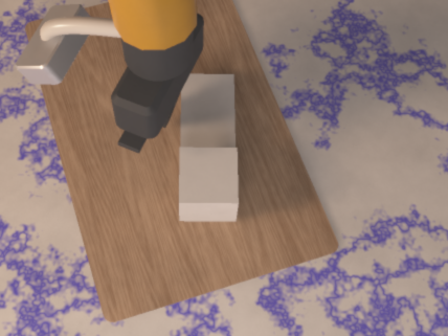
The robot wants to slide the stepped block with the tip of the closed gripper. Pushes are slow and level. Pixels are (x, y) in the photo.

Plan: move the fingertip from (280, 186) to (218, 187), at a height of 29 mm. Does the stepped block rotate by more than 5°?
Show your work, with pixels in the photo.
In the photo, it goes mostly left.
The center of mass is at (207, 156). Projected to the push's height, it's at (208, 149).
The push's line passes below the center of mass.
Pushing left, below the center of mass, turns it clockwise.
Answer: Yes.
